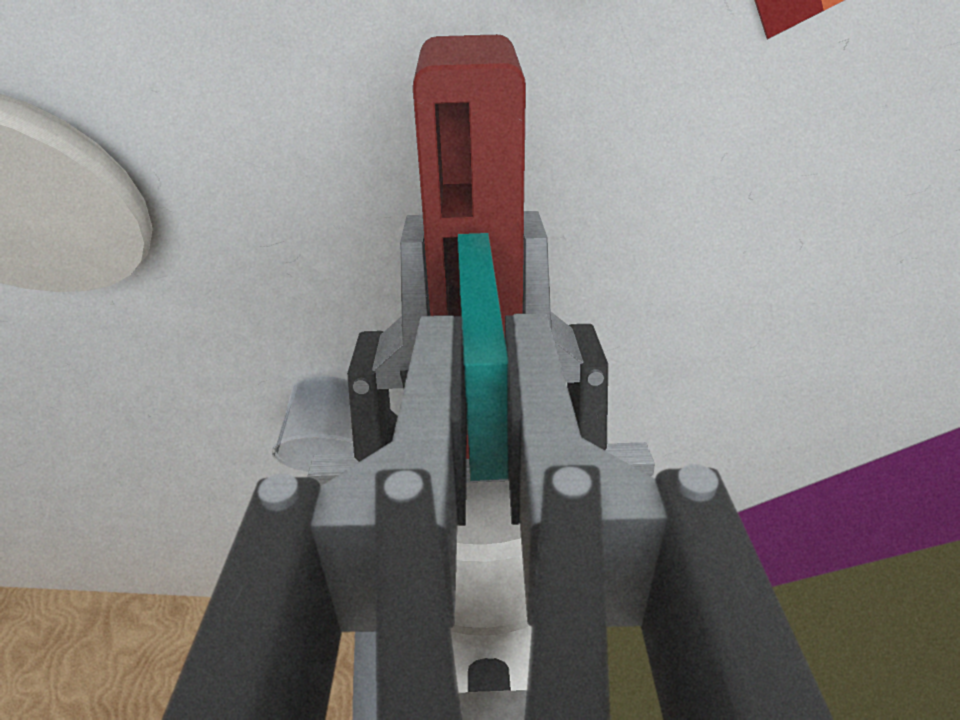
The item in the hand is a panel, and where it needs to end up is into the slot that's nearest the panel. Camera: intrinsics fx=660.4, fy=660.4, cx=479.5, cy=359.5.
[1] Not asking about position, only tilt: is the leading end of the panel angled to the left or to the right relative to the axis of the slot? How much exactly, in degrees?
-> Left, 1.2°

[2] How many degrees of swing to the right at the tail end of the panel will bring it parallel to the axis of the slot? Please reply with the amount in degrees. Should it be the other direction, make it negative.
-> -1.2

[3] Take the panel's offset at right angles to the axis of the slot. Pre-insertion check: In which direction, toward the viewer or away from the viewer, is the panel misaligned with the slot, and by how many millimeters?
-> Toward the viewer, 3.4 mm

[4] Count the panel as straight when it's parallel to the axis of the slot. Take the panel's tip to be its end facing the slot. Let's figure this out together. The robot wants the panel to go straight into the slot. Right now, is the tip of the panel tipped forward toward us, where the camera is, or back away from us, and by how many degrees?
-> Back away from us, 2.7 degrees.

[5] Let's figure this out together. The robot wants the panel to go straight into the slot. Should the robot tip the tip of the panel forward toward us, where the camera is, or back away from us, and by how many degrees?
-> Forward toward us, 2.7 degrees.

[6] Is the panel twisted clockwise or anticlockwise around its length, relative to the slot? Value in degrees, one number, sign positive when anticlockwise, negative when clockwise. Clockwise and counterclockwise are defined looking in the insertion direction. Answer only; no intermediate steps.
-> 0.0

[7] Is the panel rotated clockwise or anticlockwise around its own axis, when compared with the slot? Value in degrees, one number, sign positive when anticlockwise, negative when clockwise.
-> 0.0

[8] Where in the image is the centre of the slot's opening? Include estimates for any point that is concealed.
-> (460, 285)

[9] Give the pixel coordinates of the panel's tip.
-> (474, 283)

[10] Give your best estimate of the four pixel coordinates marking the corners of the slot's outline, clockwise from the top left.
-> (442, 238), (473, 237), (476, 328), (448, 329)

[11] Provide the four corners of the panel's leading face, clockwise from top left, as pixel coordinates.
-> (457, 233), (488, 232), (490, 328), (462, 329)

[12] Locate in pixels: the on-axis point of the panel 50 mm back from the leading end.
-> (486, 412)

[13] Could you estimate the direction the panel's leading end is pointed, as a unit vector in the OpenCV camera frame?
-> [-0.05, -0.54, 0.84]

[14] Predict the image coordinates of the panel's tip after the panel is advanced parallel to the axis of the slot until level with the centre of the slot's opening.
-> (474, 272)

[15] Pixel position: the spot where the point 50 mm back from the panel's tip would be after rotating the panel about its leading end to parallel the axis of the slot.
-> (480, 422)

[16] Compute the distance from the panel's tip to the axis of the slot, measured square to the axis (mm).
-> 4.9 mm
